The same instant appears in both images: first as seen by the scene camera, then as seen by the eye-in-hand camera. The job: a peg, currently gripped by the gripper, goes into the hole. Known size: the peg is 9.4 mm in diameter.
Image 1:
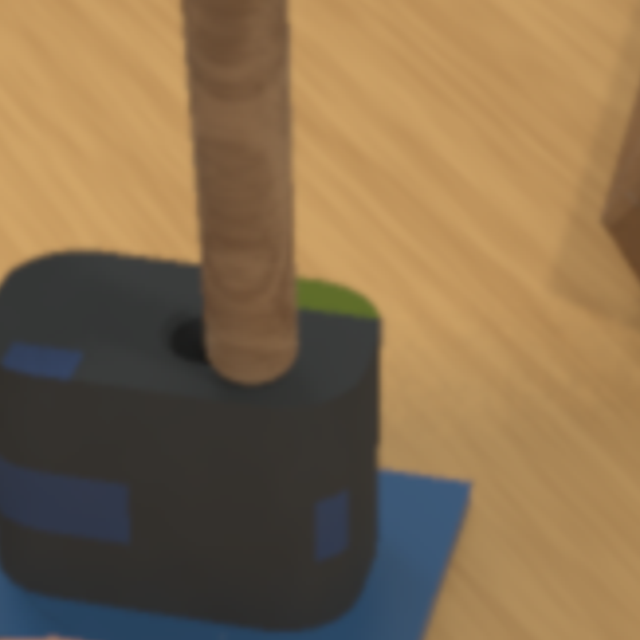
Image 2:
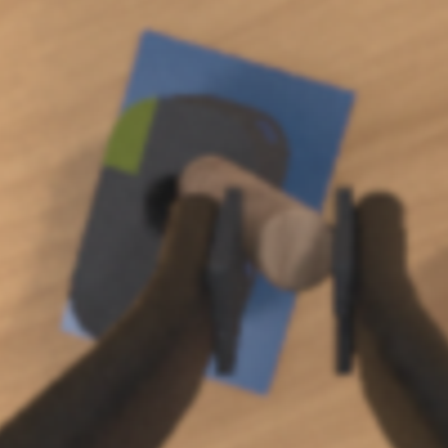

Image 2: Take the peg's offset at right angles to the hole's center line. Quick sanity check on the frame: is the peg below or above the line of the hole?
Above

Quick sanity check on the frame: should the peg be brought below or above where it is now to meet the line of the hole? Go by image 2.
Below

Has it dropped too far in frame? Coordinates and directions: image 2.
No

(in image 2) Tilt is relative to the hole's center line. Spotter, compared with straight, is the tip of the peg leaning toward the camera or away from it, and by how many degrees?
Away from the camera, 20°

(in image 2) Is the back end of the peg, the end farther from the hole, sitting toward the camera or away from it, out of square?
Toward the camera

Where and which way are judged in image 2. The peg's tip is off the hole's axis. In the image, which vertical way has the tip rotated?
Up

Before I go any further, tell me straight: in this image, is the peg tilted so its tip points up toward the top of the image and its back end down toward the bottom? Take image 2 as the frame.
Yes

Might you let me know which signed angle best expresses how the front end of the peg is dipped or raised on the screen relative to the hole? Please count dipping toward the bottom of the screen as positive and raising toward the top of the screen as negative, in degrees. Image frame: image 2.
-8°

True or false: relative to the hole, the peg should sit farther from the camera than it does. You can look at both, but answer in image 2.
True
